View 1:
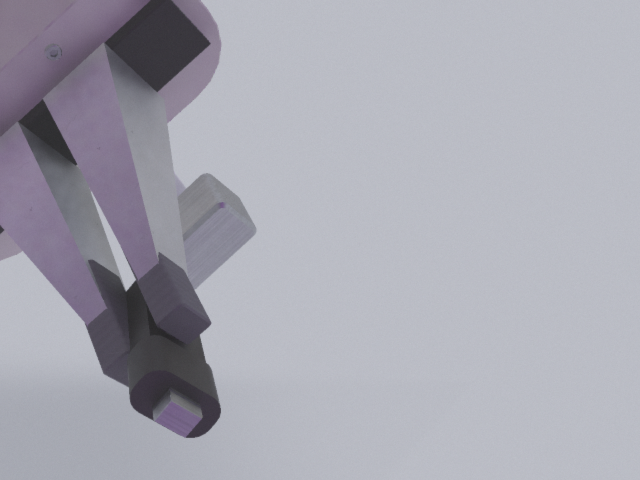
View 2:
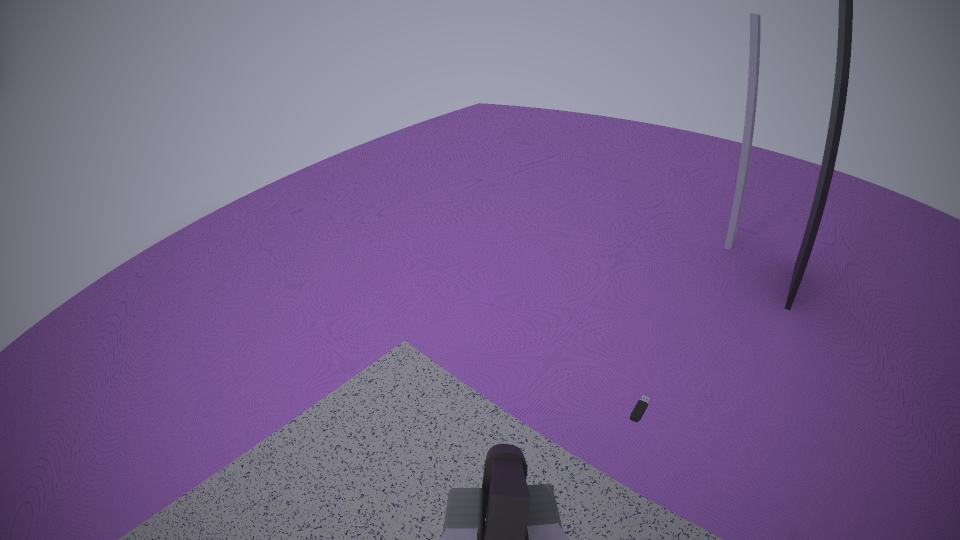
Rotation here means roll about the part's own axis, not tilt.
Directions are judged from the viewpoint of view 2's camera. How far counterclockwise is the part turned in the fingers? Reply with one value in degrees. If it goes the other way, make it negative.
-9
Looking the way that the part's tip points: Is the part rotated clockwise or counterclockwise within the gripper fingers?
clockwise
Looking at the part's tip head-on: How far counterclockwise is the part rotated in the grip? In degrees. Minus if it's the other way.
9
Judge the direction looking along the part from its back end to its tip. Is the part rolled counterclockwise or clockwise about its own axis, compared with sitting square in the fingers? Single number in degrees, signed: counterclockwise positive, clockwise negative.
-9
